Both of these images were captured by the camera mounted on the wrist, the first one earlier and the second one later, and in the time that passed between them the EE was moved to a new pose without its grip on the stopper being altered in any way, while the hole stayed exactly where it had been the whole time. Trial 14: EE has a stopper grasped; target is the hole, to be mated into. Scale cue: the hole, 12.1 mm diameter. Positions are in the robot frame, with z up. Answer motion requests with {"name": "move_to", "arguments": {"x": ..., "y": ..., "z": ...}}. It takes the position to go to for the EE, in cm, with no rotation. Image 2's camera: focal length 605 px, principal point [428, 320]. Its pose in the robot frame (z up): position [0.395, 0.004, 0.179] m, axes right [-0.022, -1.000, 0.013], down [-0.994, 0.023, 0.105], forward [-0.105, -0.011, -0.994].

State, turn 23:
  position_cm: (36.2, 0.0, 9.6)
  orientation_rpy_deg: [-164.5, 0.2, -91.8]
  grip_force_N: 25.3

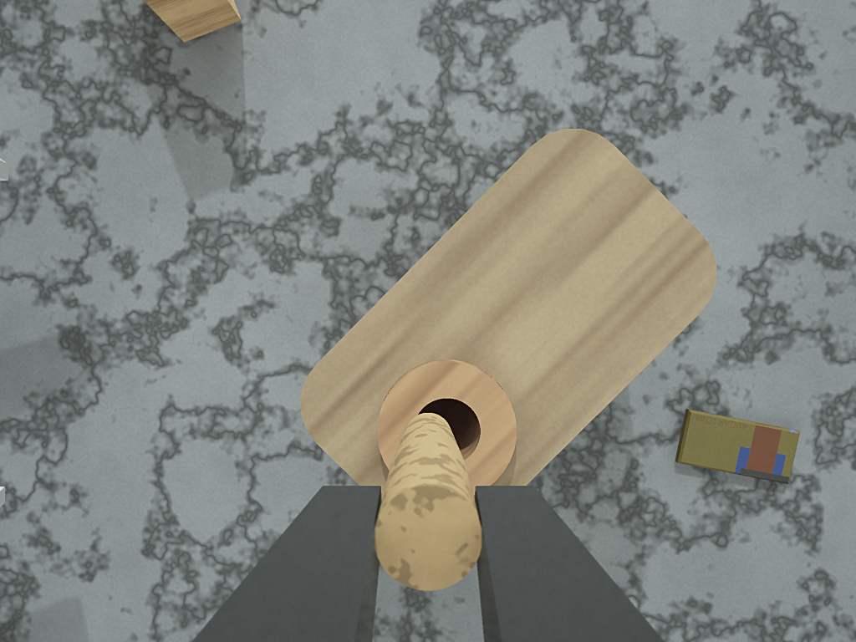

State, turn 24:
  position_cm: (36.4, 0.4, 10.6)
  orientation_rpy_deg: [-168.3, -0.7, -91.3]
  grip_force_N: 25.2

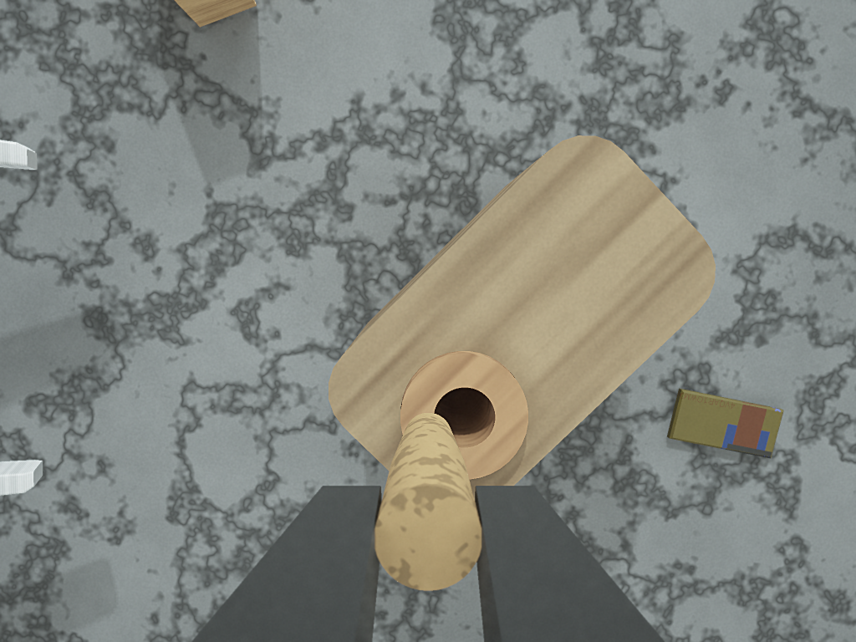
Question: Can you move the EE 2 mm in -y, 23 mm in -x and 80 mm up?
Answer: {"name": "move_to", "arguments": {"x": 34.1, "y": 0.2, "z": 18.6}}
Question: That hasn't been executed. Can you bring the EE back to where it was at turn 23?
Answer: {"name": "move_to", "arguments": {"x": 36.2, "y": 0.0, "z": 9.6}}
